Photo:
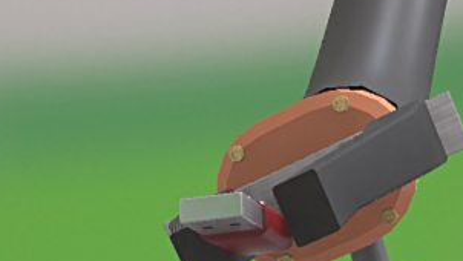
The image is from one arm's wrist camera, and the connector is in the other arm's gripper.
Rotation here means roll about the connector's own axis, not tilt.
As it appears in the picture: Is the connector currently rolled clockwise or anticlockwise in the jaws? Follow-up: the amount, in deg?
Clockwise, 17°
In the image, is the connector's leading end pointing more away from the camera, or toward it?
Toward
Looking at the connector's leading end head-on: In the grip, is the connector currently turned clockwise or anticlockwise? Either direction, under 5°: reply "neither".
Clockwise
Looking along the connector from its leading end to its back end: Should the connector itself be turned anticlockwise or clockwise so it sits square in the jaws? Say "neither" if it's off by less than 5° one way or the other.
Anticlockwise
